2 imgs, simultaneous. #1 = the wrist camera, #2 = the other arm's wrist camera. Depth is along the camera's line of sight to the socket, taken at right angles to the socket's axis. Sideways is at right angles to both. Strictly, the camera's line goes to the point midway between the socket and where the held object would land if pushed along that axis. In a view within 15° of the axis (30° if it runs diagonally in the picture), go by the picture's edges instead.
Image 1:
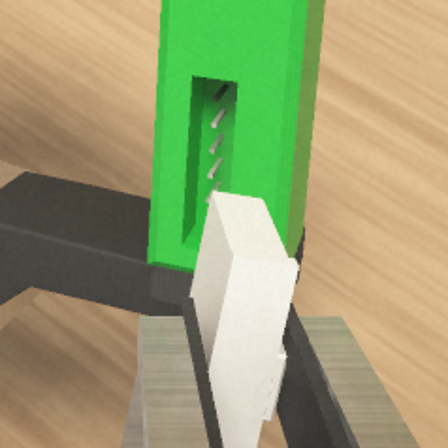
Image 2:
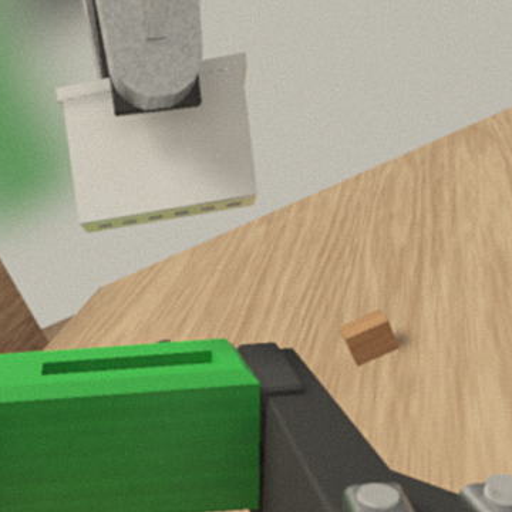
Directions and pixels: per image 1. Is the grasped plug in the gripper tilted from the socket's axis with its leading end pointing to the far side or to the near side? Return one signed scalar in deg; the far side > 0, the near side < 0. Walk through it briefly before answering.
Leading end at (215, 292)
20 mm back along its center line: (236, 376)
If it were straight, that would be at (173, 377)
The difference has a component of 28.1 px to the near side
At about 7.34 px/mm, that's 28.1 / 7.34 = 3.8 mm
Its tail end leans asin(3.8 / 20) = 11° that way, so its leading end points to the far side
=> 11

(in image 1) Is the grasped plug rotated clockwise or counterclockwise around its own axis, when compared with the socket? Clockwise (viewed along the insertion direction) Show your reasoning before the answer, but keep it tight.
Across its leading end, its midline runs from (190, 288) to (240, 296)
Matched to the socket, that would run from (190, 291) to (240, 293)
So it's rolled about 7° clockwise
=> Clockwise

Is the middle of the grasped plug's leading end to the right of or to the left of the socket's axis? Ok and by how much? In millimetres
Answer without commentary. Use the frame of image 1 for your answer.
9.6 mm right

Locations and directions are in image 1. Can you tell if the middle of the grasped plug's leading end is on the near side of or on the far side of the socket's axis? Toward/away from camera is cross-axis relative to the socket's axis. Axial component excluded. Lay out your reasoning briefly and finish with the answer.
Image 1: leading end at (215, 292), socket at (208, 167)
Image 2: leading end at (168, 215), socket at (128, 362)
Let g be the gap along the axis, d the offset away from image 1's camera, and s the offset to the right in image 1
s ≈ 9.6 mm
In image 1 it looks 13.3 mm out along the axis: 0.44 g + 0.9 d - 0.06 s = 13.3
In image 2 it looks 23.2 mm out along the axis: 0.96 g - 0.1 d + 0.28 s = 23.2
Solving: g = 21.9 mm, d = 4.7 mm
=> Far side

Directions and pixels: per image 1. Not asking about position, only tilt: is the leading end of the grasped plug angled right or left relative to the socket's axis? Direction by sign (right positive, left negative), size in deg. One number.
-17

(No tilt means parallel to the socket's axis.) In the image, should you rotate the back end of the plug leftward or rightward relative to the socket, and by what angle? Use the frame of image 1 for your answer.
Leftward, 17°

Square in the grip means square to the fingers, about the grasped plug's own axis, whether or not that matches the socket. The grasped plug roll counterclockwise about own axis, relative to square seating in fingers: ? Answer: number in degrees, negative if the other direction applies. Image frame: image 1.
-10
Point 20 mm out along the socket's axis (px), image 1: (172, 221)
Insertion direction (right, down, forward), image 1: [0.35, -0.23, 0.91]
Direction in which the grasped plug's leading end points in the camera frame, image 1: [0.00, -0.20, 0.98]
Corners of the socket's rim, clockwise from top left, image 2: (42, 362), (212, 350), (219, 362), (40, 375)
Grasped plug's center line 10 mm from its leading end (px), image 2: (160, 152)
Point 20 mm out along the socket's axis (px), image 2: (121, 237)
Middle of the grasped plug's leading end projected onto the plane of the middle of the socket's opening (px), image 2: (172, 347)
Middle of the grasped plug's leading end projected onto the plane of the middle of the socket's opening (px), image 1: (249, 223)
